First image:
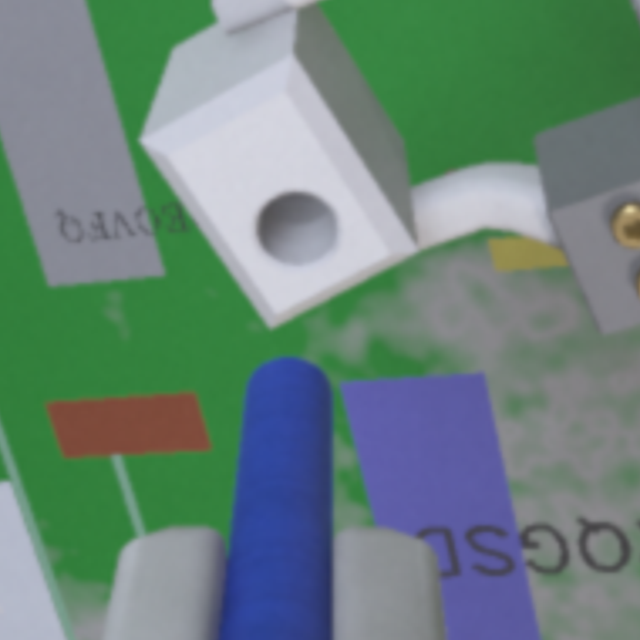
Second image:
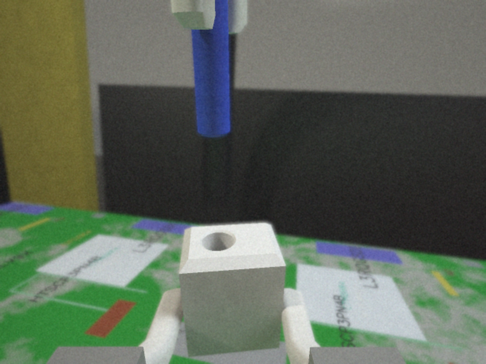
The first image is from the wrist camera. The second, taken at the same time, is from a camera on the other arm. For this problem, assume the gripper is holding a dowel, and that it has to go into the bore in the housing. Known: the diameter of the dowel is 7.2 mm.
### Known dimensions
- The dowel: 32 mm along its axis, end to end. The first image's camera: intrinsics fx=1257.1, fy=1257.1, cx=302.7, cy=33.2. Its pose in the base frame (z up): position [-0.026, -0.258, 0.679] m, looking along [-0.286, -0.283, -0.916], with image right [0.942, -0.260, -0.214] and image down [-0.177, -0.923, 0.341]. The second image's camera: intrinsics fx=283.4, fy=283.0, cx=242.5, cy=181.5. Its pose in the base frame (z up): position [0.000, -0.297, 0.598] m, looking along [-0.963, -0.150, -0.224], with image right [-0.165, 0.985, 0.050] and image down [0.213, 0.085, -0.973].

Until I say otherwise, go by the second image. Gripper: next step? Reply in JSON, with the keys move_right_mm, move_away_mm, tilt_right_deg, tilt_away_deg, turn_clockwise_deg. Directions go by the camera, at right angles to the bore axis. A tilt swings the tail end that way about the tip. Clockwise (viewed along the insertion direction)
{"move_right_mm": -0.1, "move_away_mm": 0.2, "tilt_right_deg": 0, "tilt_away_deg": 0, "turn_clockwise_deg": 0}
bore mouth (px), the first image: [296, 231]
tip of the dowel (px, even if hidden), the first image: [289, 390]
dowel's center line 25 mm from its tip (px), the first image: [277, 619]
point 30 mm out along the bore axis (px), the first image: [287, 401]
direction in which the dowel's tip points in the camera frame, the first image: [0.02, -0.31, 0.95]
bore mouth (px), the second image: [217, 239]
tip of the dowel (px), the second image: [214, 133]
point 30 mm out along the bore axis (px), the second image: [213, 127]
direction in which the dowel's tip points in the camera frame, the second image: [0.00, 0.91, 0.41]
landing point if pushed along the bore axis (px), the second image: [218, 240]
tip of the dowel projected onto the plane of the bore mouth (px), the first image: [298, 230]
